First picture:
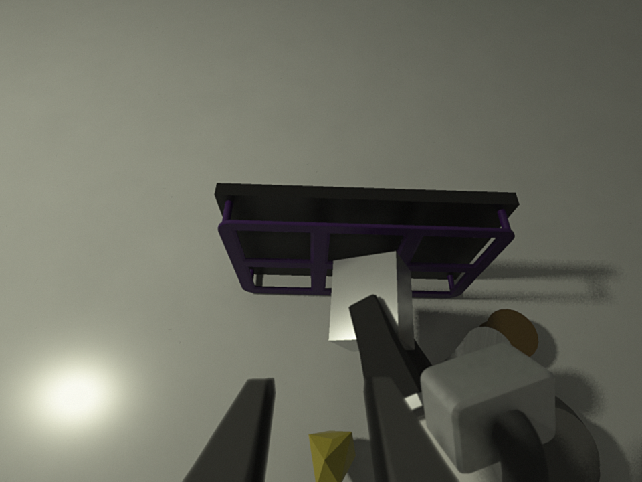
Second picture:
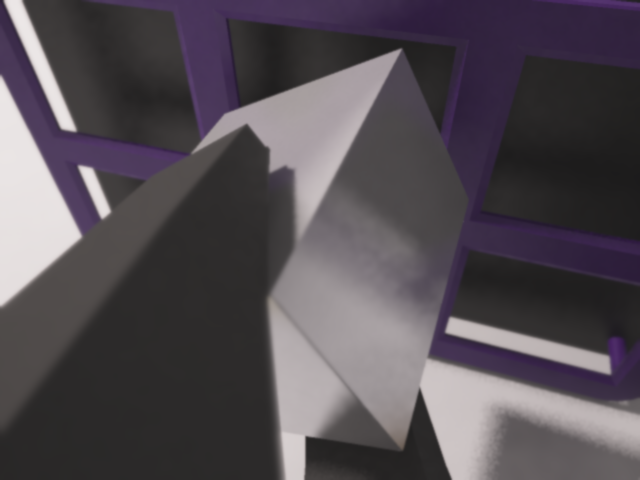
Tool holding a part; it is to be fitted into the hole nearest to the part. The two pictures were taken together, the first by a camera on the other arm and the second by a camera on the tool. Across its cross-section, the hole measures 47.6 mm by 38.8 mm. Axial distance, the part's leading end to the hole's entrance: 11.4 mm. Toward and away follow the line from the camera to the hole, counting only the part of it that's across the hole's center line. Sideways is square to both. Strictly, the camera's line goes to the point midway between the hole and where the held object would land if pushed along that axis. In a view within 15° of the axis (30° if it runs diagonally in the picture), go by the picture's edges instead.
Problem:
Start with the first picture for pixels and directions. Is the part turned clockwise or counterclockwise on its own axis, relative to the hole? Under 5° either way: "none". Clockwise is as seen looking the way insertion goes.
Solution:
counterclockwise
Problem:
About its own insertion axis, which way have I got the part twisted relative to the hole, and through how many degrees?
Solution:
Counterclockwise, through 29 degrees.
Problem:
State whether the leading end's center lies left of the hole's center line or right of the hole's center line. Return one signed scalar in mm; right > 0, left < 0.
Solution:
5.6
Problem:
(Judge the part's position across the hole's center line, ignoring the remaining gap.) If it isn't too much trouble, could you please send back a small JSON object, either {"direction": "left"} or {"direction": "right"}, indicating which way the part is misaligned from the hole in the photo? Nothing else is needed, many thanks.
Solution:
{"direction": "right"}
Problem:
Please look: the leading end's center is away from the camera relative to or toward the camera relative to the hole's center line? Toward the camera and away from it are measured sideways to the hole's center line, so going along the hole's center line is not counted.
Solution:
away
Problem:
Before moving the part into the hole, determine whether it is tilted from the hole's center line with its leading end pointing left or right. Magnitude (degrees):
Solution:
right, 3°
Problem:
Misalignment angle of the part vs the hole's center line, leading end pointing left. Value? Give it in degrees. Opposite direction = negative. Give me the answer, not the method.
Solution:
-3
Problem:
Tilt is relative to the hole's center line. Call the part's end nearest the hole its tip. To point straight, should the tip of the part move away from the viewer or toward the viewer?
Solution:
away
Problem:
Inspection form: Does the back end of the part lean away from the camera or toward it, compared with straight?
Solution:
The back end leans 3° away from the camera.
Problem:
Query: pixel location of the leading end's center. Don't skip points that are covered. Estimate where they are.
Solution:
[372, 266]
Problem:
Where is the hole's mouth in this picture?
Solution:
[363, 250]
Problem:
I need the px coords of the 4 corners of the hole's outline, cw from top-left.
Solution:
[330, 234], [404, 236], [392, 264], [327, 262]
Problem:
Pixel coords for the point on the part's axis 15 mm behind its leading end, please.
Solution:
[372, 287]
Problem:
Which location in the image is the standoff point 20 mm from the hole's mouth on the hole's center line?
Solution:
[364, 277]
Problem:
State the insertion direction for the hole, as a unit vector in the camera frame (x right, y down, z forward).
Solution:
[0.01, -0.86, 0.51]
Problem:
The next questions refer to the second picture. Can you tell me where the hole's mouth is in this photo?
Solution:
[332, 120]
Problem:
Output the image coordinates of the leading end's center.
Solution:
[342, 154]
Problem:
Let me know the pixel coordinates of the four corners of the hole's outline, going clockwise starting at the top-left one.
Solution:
[223, 20], [455, 49], [426, 206], [245, 170]
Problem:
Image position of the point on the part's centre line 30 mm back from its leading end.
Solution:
[285, 262]
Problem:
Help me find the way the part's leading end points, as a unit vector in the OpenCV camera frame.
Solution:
[0.36, -0.71, 0.61]
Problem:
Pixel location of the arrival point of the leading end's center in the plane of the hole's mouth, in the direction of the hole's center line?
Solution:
[357, 125]
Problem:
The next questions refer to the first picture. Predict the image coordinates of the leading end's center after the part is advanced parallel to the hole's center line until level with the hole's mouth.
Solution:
[371, 251]
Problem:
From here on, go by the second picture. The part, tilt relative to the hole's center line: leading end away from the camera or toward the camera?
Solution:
toward
